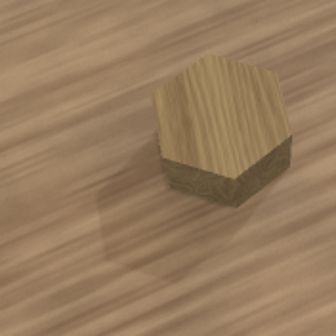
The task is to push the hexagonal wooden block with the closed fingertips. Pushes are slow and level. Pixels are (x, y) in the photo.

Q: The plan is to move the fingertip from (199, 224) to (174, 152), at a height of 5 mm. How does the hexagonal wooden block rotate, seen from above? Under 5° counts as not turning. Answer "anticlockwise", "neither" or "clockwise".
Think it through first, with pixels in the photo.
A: In the photo, it goes mostly up.
The center of mass is at (222, 131). Projected to the push's height, it's at (223, 141).
The push's line passes left of the center of mass.
Pushing up, left of the center of mass, turns it clockwise.
Answer: clockwise
